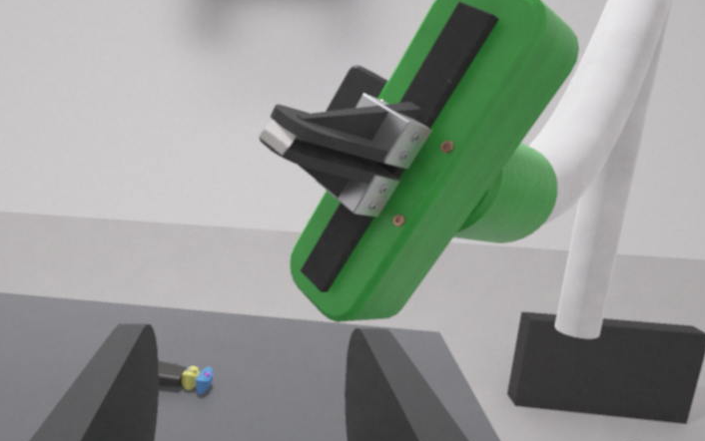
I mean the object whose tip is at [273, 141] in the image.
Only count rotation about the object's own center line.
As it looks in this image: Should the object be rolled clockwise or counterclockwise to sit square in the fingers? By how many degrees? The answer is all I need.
counterclockwise, 10°

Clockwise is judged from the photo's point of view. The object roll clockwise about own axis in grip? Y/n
yes

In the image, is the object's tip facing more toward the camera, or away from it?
toward

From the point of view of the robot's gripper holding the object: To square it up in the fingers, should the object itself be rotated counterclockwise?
no
